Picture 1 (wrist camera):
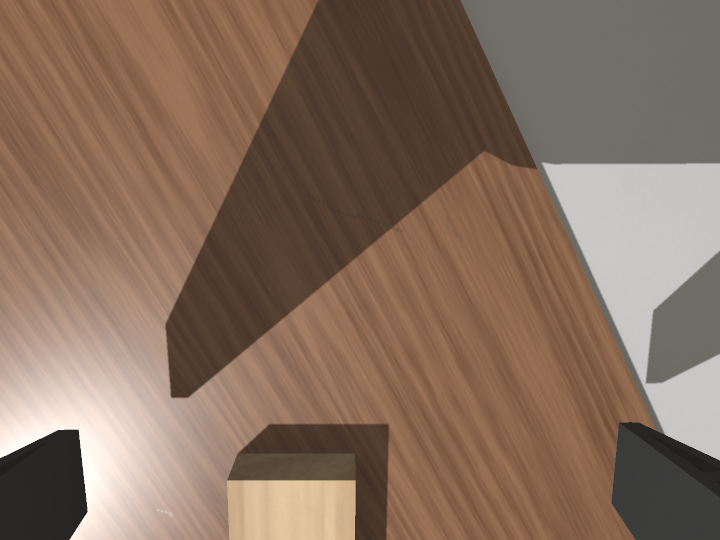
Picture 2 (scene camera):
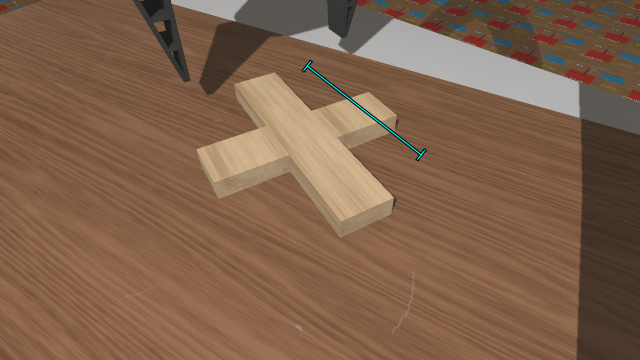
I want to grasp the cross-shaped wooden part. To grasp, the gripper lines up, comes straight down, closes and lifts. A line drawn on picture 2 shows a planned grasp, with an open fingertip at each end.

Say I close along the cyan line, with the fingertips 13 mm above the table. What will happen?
The fingers miss it, and close on air.
